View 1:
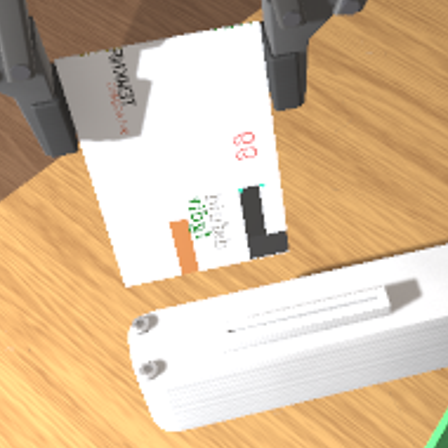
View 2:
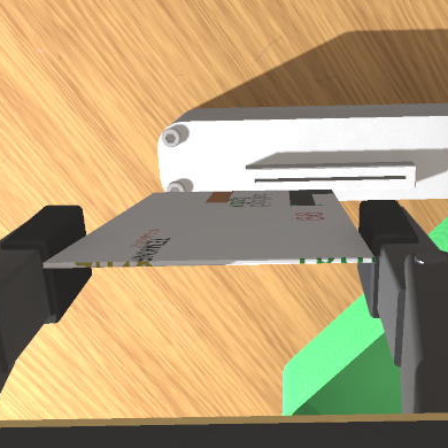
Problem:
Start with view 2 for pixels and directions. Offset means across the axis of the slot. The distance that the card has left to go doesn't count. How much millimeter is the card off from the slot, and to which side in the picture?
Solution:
29.1 mm to the left
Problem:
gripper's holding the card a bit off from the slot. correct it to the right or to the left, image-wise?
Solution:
to the right
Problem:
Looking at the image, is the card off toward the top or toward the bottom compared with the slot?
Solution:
It's off toward the top of the image.
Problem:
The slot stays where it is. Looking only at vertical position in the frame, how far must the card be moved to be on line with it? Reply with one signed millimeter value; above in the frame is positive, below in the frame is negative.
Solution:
-3.9 mm
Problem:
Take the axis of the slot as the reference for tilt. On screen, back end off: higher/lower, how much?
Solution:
Higher, 7°
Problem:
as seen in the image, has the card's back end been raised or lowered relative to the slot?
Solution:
it's been raised.
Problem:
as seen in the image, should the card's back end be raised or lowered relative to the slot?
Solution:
it should be lowered.
